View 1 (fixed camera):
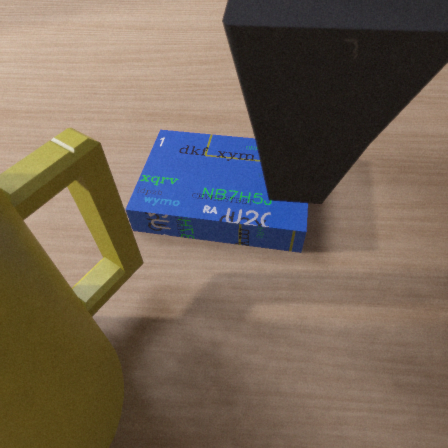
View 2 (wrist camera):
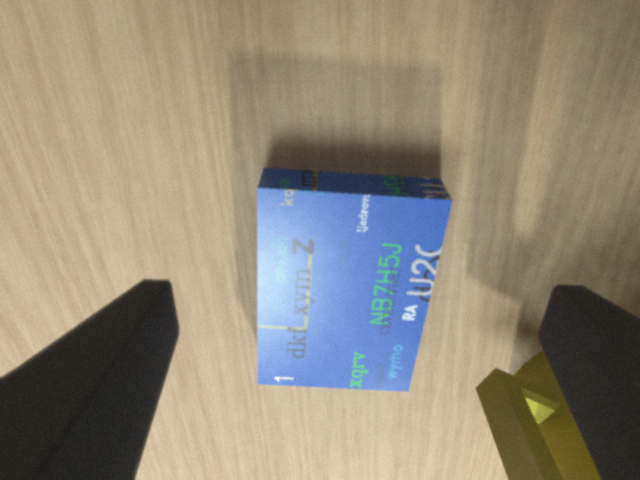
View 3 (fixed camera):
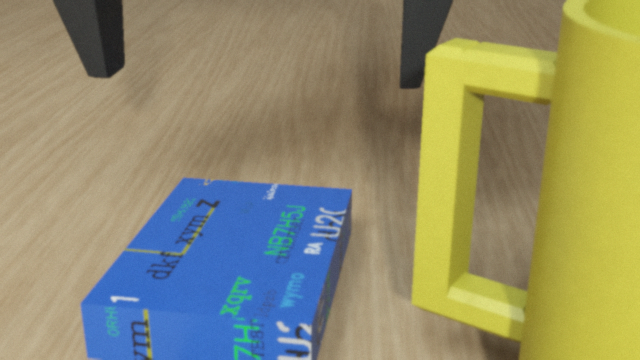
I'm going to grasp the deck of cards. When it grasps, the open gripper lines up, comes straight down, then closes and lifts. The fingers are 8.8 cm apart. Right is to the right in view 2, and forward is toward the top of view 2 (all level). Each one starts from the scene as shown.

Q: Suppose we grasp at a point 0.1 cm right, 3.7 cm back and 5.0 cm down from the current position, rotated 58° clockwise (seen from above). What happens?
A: A finger hits the deck of cards on the way in.

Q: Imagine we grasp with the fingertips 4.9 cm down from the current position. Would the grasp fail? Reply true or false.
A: false

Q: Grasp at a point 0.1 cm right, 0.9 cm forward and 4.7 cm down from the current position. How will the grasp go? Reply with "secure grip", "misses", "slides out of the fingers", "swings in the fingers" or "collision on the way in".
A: secure grip

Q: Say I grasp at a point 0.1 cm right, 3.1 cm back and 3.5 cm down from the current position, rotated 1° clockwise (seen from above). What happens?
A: The fingers miss it, and close on air.

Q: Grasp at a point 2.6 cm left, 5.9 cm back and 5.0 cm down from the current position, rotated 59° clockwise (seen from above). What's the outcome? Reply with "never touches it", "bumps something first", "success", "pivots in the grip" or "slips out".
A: slips out

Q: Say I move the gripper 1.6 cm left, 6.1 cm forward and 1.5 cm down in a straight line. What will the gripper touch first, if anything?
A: Nothing

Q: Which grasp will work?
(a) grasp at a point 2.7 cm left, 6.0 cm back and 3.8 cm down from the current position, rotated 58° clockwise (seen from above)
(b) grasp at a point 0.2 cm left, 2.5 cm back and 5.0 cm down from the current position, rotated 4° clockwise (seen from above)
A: (b)

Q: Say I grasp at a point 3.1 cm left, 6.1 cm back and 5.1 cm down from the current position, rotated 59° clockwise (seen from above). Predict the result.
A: It slips out as the fingers close.

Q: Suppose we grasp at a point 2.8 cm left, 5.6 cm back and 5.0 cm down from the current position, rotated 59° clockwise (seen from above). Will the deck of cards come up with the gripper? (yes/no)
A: no

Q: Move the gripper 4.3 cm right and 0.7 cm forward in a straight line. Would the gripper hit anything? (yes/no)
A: no
